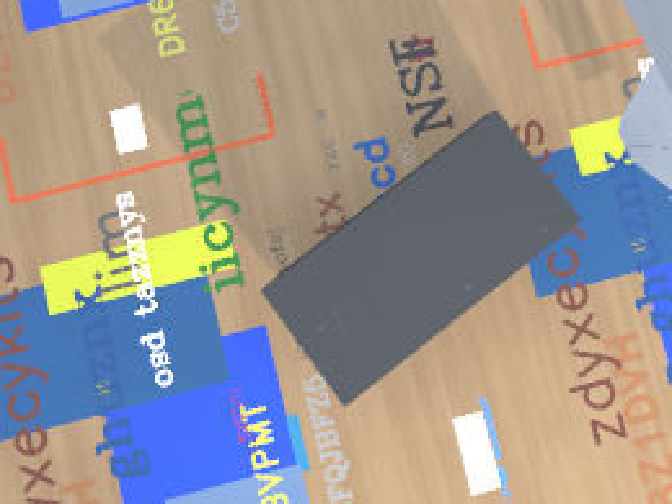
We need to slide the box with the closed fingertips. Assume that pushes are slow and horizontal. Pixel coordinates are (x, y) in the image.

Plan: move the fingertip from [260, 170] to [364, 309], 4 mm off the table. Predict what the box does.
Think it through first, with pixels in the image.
In the image, it goes mostly down.
The center of mass is at [420, 248]. Projected to the push's height, it's at [419, 243].
The push's line passes left of the center of mass.
Pushing down, left of the center of mass, turns it counterclockwise.
Answer: It slides, and turns counterclockwise by about 40° (seen from above).
